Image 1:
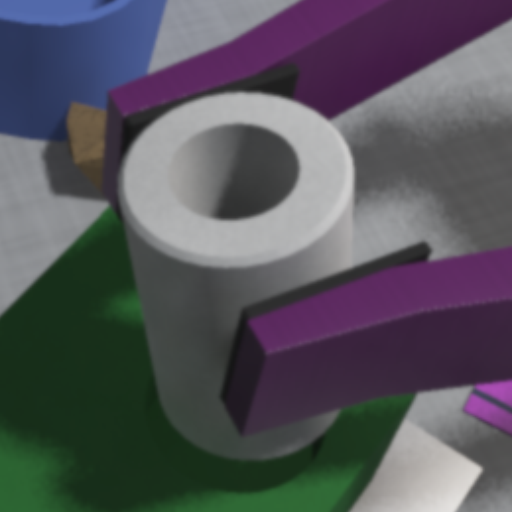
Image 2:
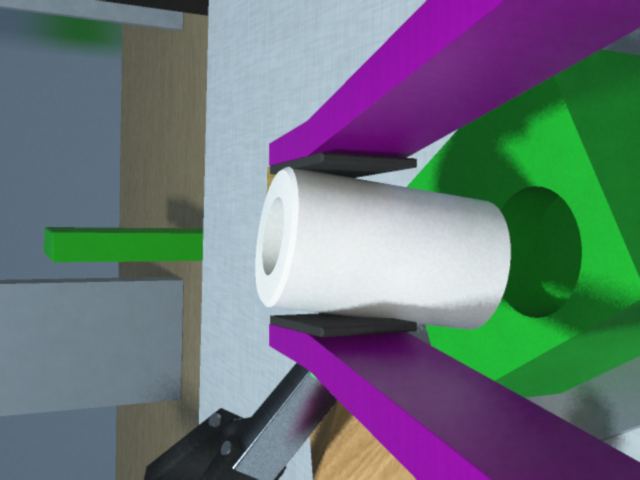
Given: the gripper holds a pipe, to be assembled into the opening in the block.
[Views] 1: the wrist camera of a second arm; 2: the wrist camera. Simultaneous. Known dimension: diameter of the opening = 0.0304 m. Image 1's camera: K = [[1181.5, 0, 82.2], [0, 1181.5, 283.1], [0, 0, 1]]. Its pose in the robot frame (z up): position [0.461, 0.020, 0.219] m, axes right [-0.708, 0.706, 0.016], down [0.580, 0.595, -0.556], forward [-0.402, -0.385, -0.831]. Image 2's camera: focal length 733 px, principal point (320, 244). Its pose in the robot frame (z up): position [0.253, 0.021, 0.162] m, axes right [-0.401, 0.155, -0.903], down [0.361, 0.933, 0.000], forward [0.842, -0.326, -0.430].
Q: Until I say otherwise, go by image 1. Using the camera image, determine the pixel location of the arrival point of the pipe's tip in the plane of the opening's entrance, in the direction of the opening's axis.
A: (238, 424)
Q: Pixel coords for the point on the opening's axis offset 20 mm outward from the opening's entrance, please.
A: (251, 346)
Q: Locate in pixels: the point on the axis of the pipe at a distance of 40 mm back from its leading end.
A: (236, 205)
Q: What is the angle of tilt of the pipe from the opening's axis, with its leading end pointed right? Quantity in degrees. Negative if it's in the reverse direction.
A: 10.8
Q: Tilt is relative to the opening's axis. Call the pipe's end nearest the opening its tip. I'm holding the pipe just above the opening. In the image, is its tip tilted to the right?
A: Yes
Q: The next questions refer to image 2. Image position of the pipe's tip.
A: (473, 264)
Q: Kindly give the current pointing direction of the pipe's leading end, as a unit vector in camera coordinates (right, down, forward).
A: [0.94, 0.13, 0.30]
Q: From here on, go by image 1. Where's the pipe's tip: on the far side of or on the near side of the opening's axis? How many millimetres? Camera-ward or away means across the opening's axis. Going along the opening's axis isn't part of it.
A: near side, 2.8 mm
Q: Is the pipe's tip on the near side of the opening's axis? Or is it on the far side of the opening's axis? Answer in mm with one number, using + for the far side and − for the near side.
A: -2.8
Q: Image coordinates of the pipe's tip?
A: (251, 377)
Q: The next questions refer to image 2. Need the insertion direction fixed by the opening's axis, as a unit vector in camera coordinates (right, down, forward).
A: [0.90, 0.00, 0.43]
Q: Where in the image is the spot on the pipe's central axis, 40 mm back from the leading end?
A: (303, 240)
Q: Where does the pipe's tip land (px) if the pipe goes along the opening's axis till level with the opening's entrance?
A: (529, 264)
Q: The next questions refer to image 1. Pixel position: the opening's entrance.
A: (235, 408)
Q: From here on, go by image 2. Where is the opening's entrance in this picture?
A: (532, 251)
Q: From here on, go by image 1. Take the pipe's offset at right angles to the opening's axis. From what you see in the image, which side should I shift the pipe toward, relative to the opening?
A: The left
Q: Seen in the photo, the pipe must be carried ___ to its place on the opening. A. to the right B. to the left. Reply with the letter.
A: B
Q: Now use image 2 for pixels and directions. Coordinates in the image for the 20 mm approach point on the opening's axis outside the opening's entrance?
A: (461, 252)
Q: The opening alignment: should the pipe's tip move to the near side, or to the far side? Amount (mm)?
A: near side, 1.1 mm
